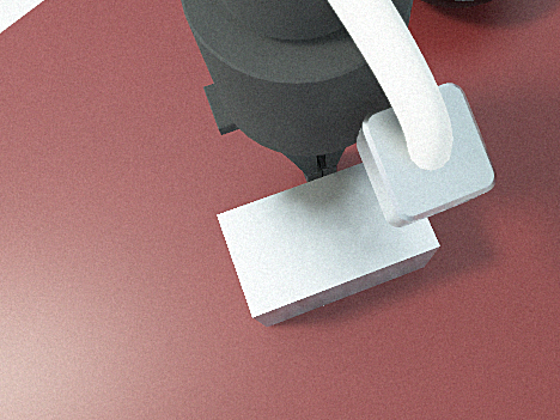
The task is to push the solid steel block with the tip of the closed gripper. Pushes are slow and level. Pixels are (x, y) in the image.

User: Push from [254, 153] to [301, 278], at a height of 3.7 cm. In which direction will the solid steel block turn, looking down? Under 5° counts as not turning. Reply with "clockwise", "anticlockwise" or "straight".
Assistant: anticlockwise

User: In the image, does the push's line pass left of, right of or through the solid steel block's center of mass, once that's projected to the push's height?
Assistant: Left of it
